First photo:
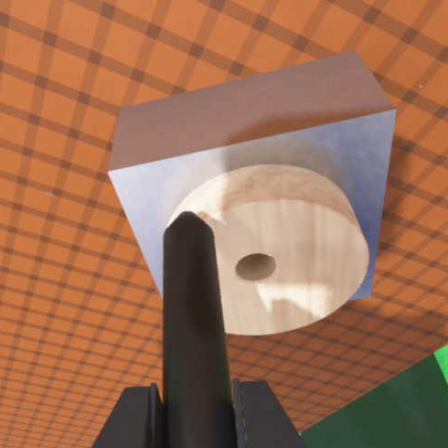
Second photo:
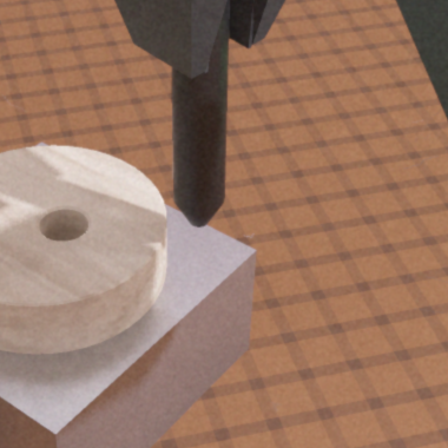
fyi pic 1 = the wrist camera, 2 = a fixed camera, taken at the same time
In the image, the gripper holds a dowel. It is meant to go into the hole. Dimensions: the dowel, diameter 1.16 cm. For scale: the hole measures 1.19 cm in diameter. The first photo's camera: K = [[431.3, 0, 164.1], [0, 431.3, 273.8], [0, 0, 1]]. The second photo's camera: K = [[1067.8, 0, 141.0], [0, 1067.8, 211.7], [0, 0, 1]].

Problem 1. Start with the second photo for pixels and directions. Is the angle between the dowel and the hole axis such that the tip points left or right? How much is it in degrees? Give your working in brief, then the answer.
Tip at (198, 220)
30 mm back along its center line: (199, 113)
If it were straight, that would be at (202, 112)
The difference has a component of 2.9 px left
At about 4.73 px/mm, that's 2.9 / 4.73 = 0.6 mm
Its rear end leans asin(0.6 / 30) = 1° that way, so its tip points right
=> right, 1 deg

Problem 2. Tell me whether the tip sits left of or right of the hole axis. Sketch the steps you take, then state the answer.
Tip at (198, 220), hole at (63, 223)
Gap along the axis ≈ 7.2 mm
Pushed straight in, it lands at (198, 244)
Its miss has a component of 134.0 px right
Scale that way ≈ 4.22 px/mm
Offset = 134.0 / 4.22 = 31.8 mm
=> right

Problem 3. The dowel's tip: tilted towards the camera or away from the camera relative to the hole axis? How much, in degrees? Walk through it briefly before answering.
Tip at (198, 220)
30 mm back along its center line: (199, 113)
If it were straight, that would be at (202, 112)
The difference has a component of 1.1 px towards the camera
At about 2.7 px/mm, that's 1.1 / 2.7 = 0.4 mm
Its rear end leans asin(0.4 / 30) = 1° that way, so its tip points away from the camera
=> away, 1 deg

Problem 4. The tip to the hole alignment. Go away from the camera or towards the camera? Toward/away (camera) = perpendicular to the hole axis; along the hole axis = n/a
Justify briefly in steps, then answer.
The second photo: tip at (198, 220), hole at (63, 223)
The first photo: tip at (187, 218), hole at (256, 269)
Let g be the gap along the axis, d the offset away from the second photo's camera, and s the offset to the right in the second photo
s ≈ 31.7 mm
In the second photo it looks -1.8 mm out along the axis: 0.76 g + 0.64 d - 0.05 s = -1.8
In the first photo it looks -13.9 mm across the axis (right is positive): -0.76 d - 0.65 s = -13.9
Solving: g = 7.1 mm, d = -8.8 mm
=> away
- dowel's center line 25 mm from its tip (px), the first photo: (191, 300)
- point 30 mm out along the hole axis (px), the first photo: (270, 359)
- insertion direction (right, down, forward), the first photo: [0.02, -0.74, 0.67]
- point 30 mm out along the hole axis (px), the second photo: (55, 119)
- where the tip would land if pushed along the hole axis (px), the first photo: (186, 198)
